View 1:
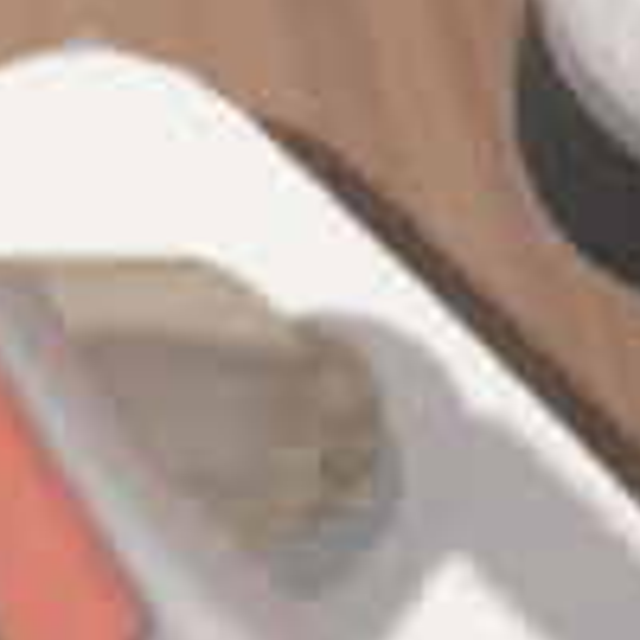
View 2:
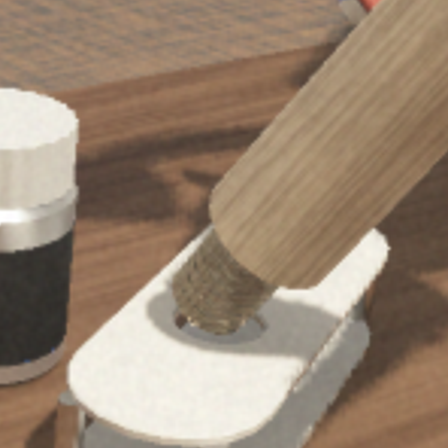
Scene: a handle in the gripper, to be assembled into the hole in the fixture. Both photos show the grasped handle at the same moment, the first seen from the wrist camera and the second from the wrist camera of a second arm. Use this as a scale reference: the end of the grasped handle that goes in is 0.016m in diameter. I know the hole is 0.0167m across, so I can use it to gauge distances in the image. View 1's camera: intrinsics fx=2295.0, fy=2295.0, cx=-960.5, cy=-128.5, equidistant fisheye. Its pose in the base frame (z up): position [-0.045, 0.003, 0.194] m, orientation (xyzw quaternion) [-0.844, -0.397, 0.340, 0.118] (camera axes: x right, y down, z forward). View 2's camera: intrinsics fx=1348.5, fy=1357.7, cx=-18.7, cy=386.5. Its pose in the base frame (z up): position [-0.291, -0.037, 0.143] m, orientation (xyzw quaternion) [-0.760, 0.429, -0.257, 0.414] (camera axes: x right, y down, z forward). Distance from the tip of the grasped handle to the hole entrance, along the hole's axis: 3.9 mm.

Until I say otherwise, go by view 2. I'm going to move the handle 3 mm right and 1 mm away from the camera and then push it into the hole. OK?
No. Tilt the handle's tail end 26 degrees left and 18 degrees away from the camera, pivoting on its lower end. Then make that move, and slide it straight in.
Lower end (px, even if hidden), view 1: (297, 428)
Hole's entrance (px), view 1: (287, 481)
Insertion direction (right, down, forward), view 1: [0.48, 0.47, 0.74]
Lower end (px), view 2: (206, 301)
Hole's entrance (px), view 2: (219, 320)
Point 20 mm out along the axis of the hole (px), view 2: (233, 221)
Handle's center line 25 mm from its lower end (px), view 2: (284, 217)
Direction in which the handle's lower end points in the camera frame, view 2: [-0.41, 0.53, 0.75]
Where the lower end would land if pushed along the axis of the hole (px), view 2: (203, 320)
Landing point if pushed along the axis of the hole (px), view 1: (296, 442)
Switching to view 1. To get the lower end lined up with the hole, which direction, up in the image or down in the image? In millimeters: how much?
3 mm down
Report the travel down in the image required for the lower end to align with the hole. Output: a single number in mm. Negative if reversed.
3
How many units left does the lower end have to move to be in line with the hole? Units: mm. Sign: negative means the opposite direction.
1
